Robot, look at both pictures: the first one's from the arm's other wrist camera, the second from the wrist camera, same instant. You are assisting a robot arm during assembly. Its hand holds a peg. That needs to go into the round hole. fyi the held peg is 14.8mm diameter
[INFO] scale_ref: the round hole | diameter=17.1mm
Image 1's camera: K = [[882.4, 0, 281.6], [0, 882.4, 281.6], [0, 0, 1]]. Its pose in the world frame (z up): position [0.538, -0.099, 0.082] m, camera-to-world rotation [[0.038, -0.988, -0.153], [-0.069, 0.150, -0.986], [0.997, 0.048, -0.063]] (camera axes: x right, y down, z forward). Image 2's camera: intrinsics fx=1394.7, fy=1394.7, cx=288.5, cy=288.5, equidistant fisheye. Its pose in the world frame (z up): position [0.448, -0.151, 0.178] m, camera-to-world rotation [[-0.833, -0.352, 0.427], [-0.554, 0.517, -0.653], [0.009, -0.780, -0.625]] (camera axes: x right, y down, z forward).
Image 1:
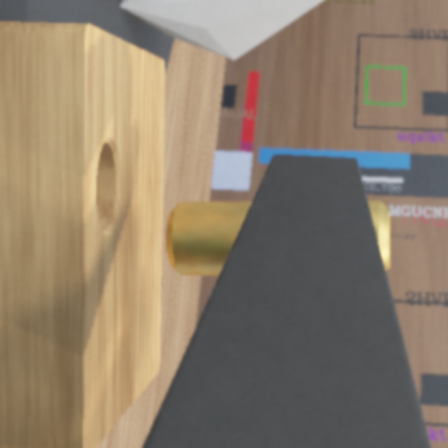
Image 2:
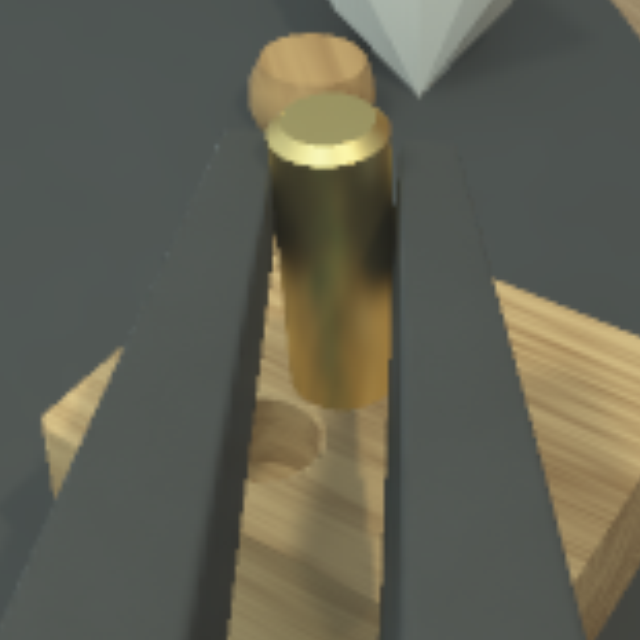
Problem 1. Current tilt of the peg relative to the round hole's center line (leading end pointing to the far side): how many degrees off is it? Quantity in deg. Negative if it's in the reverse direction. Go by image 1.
4
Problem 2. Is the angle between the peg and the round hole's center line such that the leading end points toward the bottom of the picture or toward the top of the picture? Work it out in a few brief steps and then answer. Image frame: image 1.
Leading end at (173, 238)
30 mm back along its center line: (322, 238)
If it were straight, that would be at (322, 245)
The difference has a component of 7.2 px toward the top of the picture
At about 5.07 px/mm, that's 7.2 / 5.07 = 1.4 mm
Its rear end leans asin(1.4 / 30) = 3° that way, so its leading end points toward the bottom of the picture
Final answer: Down
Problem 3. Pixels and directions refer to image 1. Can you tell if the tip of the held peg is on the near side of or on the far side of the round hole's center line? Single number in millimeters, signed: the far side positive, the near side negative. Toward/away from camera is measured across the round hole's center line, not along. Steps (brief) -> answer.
Image 1: leading end at (173, 238), round hole at (109, 186)
Image 2: leading end at (344, 380), round hole at (261, 435)
Let g be the gap along the axis, d the offset away from image 1's camera, and s the offset downward in image 1
s ≈ 9.6 mm
In image 1 it looks 12.8 mm out along the axis: 0.97 g + 0.26 d - 0.01 s = 12.8
In image 2 it looks 11.5 mm across the axis (right is positive): 0.64 d + 0.77 s = 11.5
Solving: g = 11.6 mm, d = 6.4 mm
Final answer: 6.4
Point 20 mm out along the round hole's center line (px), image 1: (211, 191)
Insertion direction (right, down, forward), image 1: [-1.00, -0.05, 0.06]
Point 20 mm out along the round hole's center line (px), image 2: (261, 328)
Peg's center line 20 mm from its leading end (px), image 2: (337, 268)
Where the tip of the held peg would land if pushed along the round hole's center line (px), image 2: (341, 440)
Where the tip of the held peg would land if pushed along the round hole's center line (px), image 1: (116, 236)
